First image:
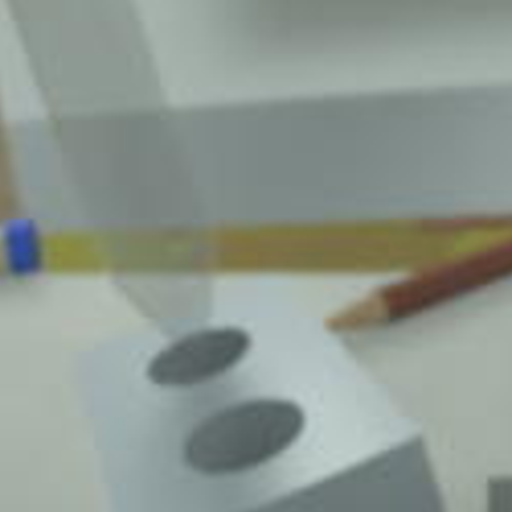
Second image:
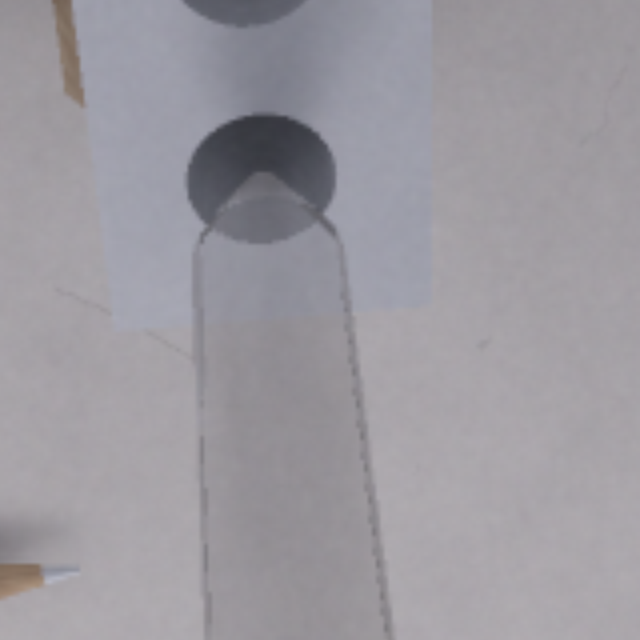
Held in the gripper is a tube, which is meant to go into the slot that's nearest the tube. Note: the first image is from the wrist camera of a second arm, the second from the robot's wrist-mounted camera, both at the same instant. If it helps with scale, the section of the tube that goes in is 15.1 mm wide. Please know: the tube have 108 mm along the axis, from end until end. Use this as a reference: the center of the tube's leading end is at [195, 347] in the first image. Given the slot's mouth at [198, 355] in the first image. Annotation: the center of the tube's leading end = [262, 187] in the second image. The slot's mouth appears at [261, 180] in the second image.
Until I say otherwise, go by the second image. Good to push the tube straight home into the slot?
Yes. It's lined up and straight, so slide it straight in.
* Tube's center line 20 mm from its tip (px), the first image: [146, 217]
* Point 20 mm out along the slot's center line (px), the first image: [150, 227]
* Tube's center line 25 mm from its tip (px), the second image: [273, 331]
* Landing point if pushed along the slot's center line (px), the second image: [261, 180]
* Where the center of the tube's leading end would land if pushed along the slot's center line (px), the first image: [198, 355]
